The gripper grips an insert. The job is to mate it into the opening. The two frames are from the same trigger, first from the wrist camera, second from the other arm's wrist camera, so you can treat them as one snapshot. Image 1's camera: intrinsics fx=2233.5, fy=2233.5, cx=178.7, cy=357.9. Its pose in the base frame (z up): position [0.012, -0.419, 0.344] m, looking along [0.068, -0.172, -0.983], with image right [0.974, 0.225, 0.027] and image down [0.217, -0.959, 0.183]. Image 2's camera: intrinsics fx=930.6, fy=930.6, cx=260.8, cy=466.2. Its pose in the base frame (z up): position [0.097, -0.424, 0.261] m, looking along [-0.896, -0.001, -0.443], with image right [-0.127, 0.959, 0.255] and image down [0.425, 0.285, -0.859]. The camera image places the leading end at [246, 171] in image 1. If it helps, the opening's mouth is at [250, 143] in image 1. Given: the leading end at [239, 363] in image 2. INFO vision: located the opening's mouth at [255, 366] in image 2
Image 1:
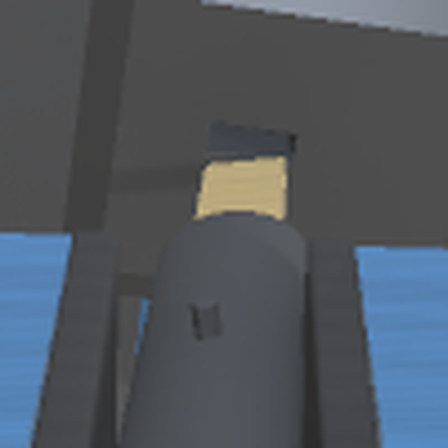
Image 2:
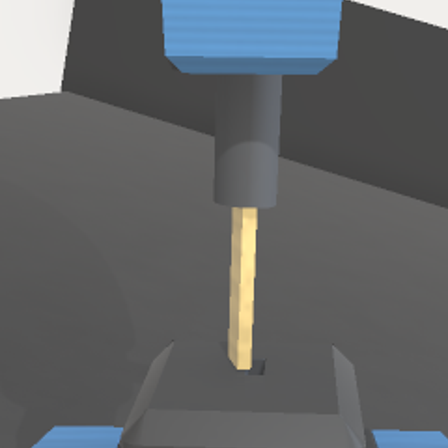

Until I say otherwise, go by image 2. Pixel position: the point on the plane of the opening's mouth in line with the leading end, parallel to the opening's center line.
[239, 365]
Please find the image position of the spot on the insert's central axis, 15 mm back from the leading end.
[245, 183]
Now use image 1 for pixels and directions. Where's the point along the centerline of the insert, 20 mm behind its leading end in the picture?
[226, 316]
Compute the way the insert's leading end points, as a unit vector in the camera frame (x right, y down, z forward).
[0.07, -0.38, 0.92]
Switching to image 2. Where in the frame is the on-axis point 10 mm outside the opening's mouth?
[256, 250]
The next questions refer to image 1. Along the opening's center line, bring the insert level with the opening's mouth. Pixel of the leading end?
[246, 170]
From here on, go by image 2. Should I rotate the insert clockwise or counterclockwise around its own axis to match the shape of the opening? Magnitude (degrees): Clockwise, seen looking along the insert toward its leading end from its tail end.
15° clockwise
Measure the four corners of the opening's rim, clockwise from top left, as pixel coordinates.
[248, 358], [264, 358], [262, 375], [245, 374]
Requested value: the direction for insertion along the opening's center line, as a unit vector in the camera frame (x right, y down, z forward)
[-0.02, 0.90, 0.43]
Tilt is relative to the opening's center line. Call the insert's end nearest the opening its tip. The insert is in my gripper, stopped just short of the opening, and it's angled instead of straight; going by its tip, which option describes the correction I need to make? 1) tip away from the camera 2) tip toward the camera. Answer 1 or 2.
1
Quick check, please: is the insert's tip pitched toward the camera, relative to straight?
Yes
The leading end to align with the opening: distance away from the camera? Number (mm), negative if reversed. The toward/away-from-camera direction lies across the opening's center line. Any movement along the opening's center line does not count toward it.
0
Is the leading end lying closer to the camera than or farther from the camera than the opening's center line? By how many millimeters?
0 mm
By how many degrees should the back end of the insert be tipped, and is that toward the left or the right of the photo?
2°, toward the left.
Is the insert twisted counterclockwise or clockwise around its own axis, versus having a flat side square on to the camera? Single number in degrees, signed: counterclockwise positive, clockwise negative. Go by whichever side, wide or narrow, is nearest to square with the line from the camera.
13
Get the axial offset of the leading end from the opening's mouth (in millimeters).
0
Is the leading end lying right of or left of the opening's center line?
Left
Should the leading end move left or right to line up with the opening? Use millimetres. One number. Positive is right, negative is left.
1
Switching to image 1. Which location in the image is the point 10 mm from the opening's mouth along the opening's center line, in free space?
[251, 214]
